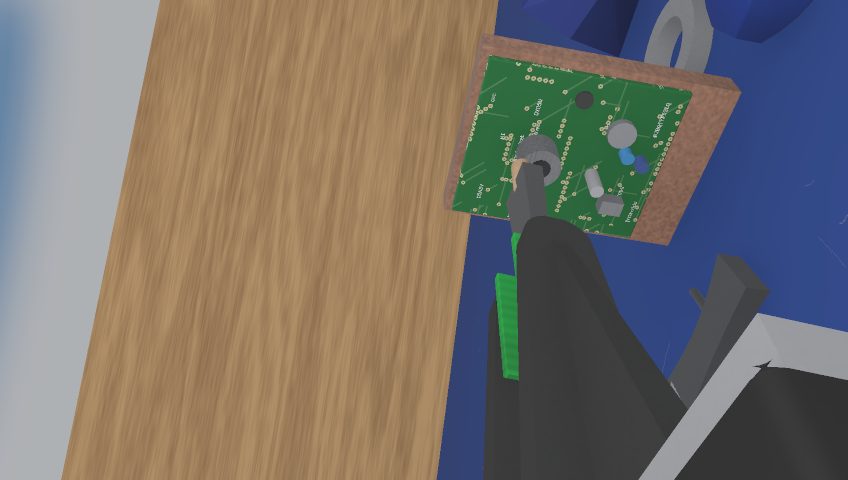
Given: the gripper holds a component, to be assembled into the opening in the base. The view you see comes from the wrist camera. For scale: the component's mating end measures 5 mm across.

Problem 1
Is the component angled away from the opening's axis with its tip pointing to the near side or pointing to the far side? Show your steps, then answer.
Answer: If it were straight, the component would be seen about 31° from end-on
It's seen about 34° from end-on
Its rear end leans 34 - 31 = 3° to the far side, so its tip points to the near side
Answer: near side
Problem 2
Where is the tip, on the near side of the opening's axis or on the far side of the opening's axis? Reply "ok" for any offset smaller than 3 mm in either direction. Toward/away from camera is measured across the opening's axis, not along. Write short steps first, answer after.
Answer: Tip at [521, 166], opening at [540, 169]
Gap along the axis ≈ 5.2 mm
Pushed straight in, it lands at [519, 156]
Its miss has a component of 17.4 px to the near side
Scale that way ≈ 3.46 px/mm
Offset = 17.4 / 3.46 = 5.0 mm
Answer: near side
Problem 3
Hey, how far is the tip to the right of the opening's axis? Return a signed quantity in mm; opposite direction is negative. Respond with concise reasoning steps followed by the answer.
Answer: Tip at [521, 166], opening at [540, 169]
Gap along the axis ≈ 5.2 mm
Pushed straight in, it lands at [519, 156]
Its miss has a component of 17.9 px left
Scale that way ≈ 4.09 px/mm
Offset = 17.9 / 4.09 = 4.4 mm
Answer: -4.4
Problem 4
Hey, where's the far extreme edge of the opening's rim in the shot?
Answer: [541, 178]
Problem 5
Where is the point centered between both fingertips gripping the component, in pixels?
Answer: [535, 262]
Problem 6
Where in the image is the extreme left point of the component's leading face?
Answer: [510, 169]
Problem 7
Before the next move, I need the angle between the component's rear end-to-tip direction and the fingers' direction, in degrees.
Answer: 3°
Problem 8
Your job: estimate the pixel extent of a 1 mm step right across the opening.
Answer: 4.1
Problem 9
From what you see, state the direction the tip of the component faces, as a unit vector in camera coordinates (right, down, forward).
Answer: [0.02, -0.63, 0.78]
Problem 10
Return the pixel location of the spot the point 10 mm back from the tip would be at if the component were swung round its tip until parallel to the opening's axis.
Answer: [525, 189]
